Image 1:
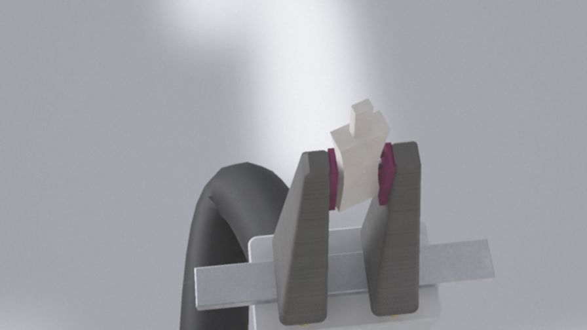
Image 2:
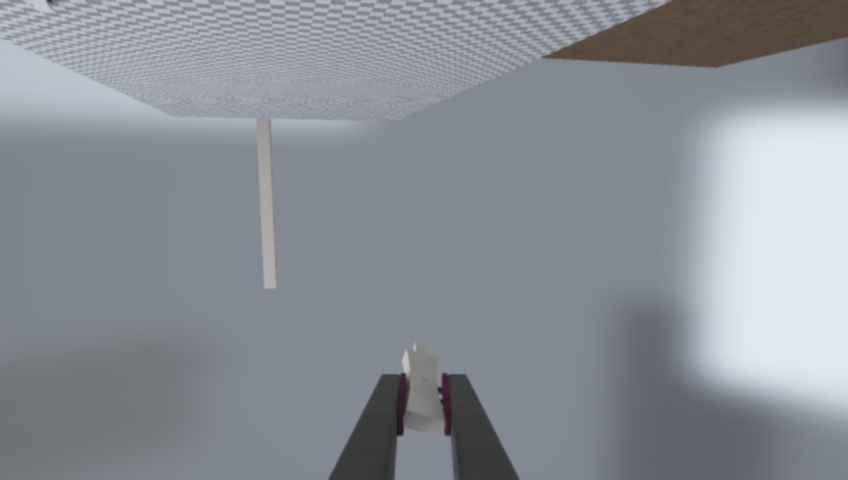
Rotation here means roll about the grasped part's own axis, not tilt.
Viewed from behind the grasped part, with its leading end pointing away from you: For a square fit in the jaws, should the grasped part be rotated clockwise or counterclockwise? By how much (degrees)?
19.0 deg counterclockwise
